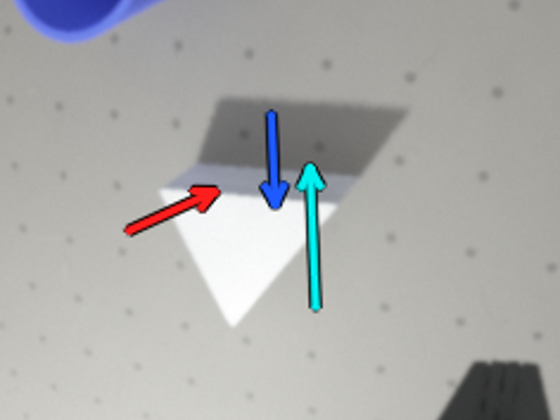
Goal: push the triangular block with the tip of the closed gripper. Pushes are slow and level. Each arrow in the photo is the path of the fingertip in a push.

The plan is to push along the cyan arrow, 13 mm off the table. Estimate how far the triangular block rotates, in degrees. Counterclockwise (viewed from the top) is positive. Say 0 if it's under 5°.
32
